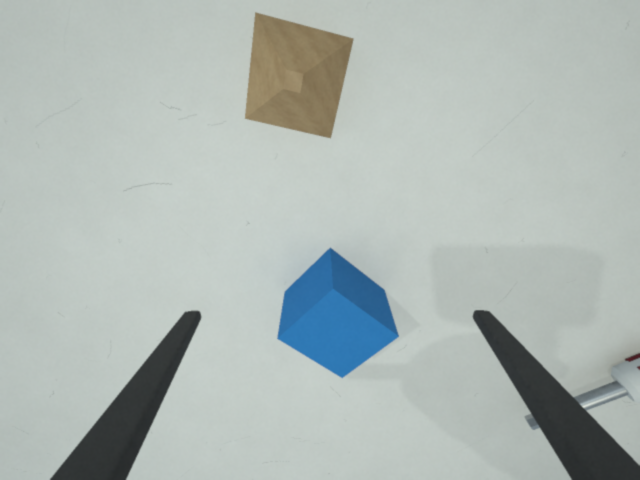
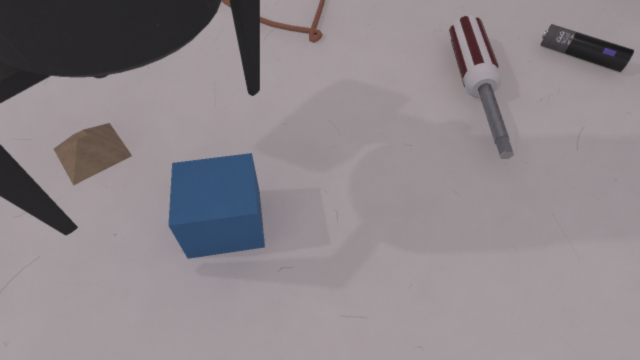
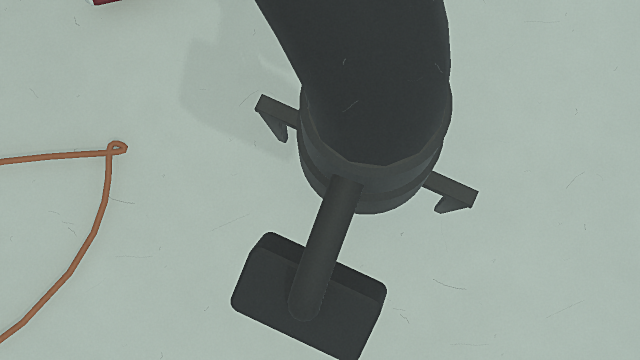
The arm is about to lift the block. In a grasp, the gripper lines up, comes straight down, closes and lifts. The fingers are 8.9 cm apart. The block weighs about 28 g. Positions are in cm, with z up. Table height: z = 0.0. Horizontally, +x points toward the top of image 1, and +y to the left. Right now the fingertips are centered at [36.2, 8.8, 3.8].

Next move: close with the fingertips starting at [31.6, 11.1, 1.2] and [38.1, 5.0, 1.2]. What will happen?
It's held firmly, and lifts cleanly.
